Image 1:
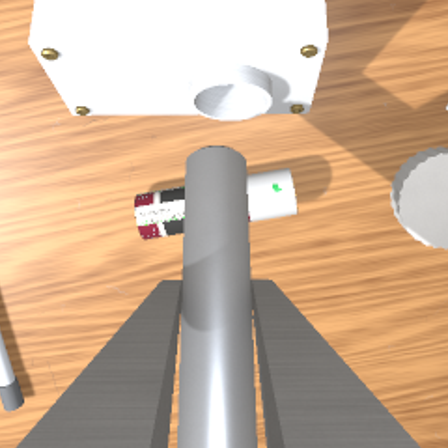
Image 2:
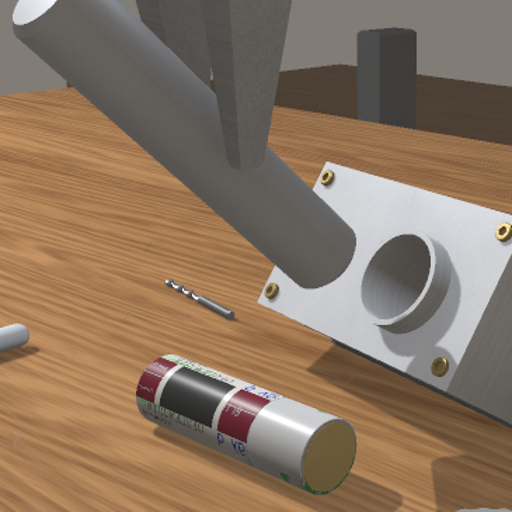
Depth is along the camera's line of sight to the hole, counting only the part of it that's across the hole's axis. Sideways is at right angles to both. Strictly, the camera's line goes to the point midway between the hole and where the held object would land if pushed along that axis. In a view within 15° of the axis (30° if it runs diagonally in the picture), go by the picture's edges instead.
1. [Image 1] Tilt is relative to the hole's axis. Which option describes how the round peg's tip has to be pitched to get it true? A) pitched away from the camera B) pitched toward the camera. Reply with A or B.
B

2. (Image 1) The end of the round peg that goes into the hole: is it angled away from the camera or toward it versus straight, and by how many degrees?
Away from the camera, 11.1°

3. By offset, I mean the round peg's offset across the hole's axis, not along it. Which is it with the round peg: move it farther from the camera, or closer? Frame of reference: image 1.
Move it closer to the camera, 5 mm.

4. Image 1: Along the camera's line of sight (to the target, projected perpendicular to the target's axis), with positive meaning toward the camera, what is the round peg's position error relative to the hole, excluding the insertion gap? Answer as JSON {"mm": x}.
{"mm": -5}

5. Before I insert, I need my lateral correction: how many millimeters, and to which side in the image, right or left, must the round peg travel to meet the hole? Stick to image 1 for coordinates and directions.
5 mm, right
